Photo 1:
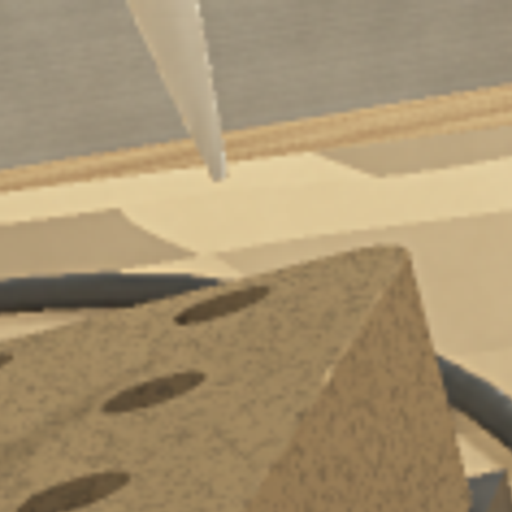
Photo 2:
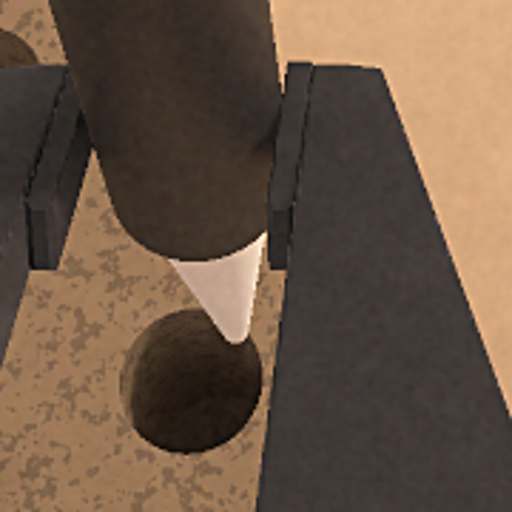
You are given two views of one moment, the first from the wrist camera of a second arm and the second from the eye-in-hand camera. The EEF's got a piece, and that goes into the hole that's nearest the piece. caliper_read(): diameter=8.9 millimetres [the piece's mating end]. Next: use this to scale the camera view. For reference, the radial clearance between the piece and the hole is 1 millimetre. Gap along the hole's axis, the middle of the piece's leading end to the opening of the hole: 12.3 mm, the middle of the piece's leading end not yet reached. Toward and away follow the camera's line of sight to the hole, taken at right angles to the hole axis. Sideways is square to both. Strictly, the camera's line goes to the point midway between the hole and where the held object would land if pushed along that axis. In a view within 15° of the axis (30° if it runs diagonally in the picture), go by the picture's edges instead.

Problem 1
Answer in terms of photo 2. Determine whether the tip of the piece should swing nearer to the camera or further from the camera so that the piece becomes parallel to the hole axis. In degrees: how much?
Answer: 4° further
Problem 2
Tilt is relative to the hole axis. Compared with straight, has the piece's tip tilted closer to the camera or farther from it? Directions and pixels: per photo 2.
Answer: Closer to the camera.
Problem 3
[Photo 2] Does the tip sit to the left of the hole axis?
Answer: No
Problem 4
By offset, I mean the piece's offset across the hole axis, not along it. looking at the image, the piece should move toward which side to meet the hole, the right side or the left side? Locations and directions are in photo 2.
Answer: the left side
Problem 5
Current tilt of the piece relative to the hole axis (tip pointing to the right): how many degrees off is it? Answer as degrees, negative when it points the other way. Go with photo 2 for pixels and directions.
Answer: -1
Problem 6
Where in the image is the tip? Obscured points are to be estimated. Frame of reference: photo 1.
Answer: (221, 179)
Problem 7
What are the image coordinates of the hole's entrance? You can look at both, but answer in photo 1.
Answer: (221, 305)
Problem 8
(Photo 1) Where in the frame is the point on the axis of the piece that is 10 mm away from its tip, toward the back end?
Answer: (191, 87)
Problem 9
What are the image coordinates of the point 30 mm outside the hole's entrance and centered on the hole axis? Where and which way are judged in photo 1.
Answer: (143, 28)
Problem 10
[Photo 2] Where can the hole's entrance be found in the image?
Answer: (191, 380)
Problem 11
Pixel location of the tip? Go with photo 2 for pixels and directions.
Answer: (235, 330)
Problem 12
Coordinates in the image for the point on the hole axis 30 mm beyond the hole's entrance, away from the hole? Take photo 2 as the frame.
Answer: (145, 257)
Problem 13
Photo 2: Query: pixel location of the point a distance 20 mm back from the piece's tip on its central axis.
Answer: (211, 221)
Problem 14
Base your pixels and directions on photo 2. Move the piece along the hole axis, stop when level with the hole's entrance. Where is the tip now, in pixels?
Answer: (249, 376)
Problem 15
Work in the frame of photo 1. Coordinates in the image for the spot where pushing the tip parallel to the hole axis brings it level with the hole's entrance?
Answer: (251, 290)
